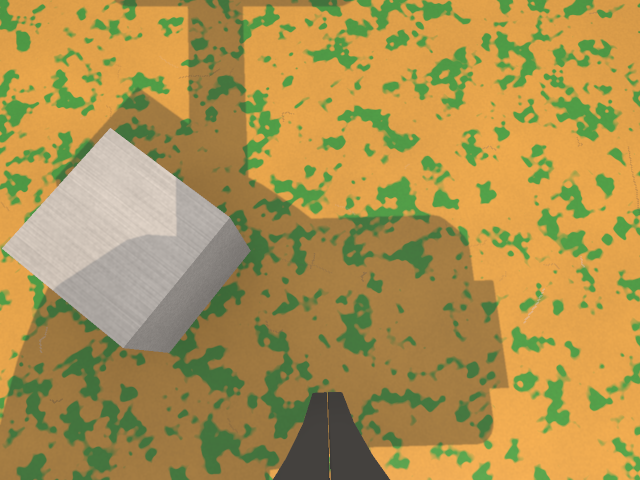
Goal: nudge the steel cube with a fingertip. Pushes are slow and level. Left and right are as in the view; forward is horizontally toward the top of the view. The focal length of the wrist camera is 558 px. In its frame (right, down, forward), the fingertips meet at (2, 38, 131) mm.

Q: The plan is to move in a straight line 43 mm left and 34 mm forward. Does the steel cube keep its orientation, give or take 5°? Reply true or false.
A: true

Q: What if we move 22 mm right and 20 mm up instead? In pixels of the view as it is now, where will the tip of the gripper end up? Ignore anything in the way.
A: (441, 408)
